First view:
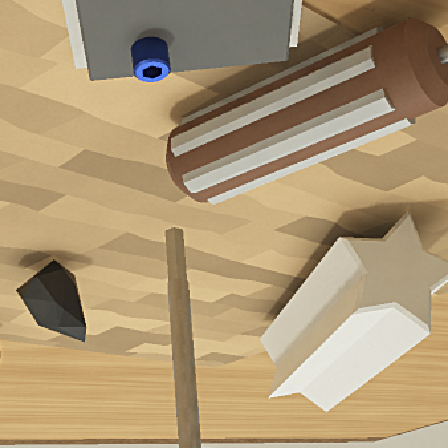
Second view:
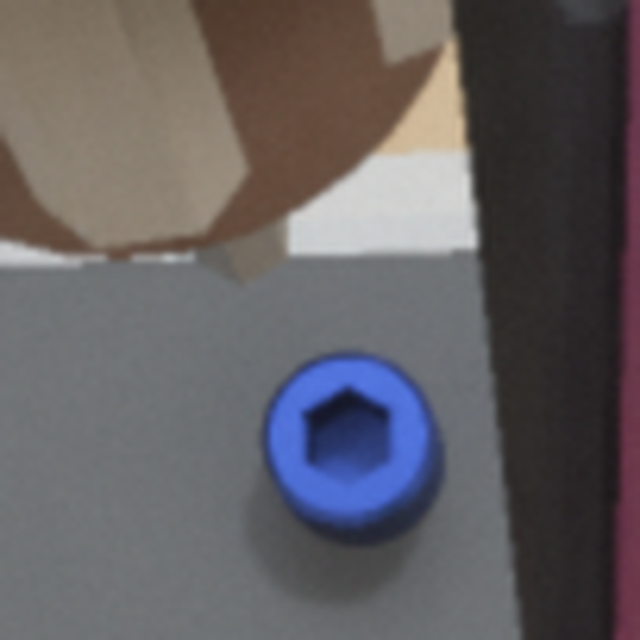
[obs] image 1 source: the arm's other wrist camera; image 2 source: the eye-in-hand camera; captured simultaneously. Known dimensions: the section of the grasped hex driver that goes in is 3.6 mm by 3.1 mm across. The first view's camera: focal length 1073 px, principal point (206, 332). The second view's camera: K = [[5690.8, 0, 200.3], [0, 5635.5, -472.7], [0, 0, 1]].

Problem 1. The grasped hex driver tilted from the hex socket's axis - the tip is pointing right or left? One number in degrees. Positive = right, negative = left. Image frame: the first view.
2

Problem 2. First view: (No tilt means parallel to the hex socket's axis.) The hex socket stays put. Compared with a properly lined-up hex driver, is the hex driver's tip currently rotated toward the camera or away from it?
The tip is rotated 2° away from the camera.

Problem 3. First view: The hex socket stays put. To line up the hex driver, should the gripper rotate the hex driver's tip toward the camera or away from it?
Rotate the tip 2° toward the camera.

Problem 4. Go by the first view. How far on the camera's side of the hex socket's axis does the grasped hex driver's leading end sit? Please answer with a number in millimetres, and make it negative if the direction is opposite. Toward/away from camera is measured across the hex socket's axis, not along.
-0.5

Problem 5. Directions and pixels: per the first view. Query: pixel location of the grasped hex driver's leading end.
(174, 231)

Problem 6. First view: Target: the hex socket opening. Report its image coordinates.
(152, 72)

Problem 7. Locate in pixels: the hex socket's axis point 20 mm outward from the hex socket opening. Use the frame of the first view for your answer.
(163, 166)

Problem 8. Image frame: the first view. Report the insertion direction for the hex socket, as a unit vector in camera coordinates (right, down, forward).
[-0.12, -0.92, 0.37]

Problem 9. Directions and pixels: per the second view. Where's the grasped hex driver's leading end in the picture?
(241, 235)

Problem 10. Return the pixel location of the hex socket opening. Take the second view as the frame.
(347, 435)

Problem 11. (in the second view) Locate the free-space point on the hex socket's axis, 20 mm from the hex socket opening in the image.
(296, 328)

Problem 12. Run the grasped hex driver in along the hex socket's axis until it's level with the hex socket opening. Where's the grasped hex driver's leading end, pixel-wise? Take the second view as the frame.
(334, 423)

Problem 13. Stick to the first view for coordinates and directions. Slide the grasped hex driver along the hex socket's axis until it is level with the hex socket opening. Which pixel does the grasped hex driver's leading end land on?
(155, 73)
